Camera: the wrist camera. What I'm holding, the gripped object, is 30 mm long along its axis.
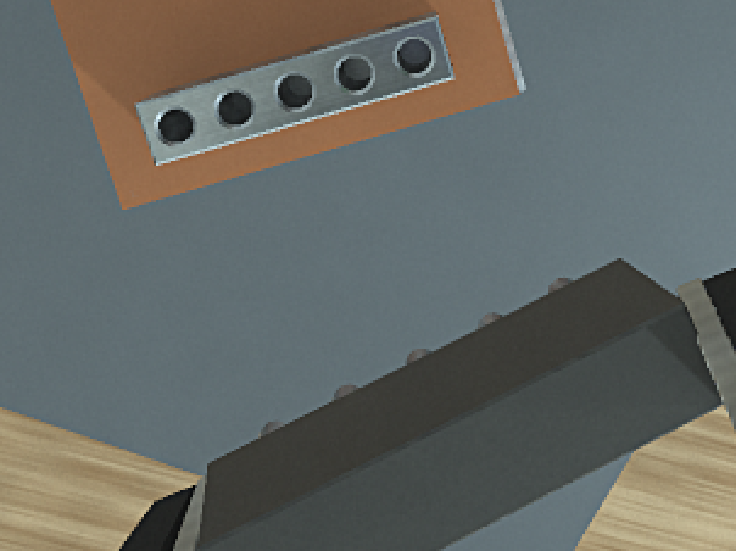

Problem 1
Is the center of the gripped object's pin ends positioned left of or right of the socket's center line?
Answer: right

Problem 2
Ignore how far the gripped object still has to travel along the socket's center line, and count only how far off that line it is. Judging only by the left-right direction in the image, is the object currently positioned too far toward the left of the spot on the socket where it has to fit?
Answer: No

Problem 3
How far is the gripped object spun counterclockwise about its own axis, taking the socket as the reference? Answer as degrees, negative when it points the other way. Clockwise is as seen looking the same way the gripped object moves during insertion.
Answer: 8

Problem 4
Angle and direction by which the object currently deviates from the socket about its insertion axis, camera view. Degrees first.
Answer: 8° counterclockwise

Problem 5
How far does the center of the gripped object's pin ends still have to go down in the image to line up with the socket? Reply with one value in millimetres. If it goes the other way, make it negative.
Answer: -22.6

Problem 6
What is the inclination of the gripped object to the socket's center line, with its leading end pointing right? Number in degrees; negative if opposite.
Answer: -7

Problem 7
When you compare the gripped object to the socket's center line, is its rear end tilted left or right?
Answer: right

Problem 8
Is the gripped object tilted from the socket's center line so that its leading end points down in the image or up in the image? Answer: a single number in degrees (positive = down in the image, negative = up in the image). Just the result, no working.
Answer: 3
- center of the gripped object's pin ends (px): (421, 363)
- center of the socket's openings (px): (294, 91)
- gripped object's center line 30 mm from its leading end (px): (470, 472)
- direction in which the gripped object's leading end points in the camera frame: [-0.15, -0.11, 0.98]

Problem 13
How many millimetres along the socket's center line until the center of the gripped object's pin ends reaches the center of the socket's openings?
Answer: Can't tell exactly from nearly end-on: about 34 to 51 mm. A side view would help.
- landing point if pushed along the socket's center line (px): (420, 261)
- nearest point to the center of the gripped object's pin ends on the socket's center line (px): (253, 142)
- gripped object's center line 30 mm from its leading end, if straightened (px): (421, 497)
